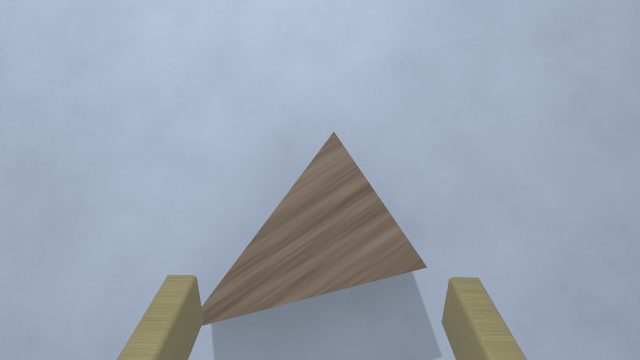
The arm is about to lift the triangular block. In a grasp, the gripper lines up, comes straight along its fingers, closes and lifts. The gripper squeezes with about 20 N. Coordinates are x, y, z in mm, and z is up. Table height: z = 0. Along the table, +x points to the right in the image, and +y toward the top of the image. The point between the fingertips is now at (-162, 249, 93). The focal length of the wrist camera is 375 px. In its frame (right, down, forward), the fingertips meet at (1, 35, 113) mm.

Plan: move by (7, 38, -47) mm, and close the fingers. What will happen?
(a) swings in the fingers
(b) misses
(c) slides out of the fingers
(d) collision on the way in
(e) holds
b

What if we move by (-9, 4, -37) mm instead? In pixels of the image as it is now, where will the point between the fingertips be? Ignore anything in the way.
(301, 268)

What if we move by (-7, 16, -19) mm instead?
(302, 241)

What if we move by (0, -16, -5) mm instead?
(322, 345)

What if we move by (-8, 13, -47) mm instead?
(304, 243)
